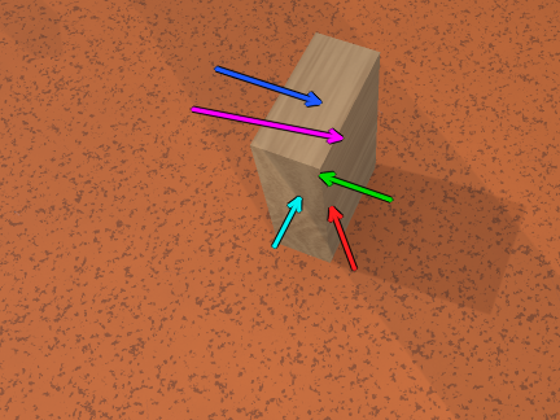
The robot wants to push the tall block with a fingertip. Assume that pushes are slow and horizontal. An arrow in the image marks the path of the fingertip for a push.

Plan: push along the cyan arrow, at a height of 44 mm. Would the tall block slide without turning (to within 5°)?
Yes
